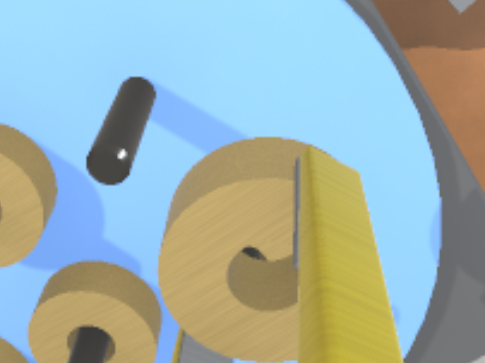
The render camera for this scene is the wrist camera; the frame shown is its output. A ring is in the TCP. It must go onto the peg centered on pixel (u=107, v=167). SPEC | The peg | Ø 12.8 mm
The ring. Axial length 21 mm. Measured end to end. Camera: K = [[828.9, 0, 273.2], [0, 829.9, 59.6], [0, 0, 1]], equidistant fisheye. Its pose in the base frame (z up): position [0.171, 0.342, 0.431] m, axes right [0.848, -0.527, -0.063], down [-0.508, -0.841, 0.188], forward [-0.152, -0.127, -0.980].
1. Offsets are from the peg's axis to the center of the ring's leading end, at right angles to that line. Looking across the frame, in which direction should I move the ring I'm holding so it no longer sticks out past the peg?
To the left.

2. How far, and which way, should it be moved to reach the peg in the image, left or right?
44 mm left

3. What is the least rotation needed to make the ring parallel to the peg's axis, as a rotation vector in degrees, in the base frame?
[-1, 1, 0]

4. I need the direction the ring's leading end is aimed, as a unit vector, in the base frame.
[0.01, 0.15, -0.99]

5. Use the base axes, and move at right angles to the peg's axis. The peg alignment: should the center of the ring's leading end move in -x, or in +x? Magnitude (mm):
-x, 36 mm

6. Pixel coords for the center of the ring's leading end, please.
(268, 228)

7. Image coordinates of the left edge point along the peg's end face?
(90, 163)

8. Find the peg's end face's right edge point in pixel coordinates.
(124, 170)

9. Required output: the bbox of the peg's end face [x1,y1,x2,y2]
[90, 151, 124, 182]

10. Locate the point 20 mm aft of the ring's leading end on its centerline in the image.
(269, 273)

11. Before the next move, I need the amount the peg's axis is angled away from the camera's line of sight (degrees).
27 degrees

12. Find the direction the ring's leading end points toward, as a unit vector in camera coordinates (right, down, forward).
[-0.01, -0.32, 0.95]

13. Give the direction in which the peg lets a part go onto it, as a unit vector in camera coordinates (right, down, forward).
[-0.01, -0.30, 0.95]

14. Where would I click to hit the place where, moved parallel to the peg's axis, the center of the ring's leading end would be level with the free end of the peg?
(268, 174)
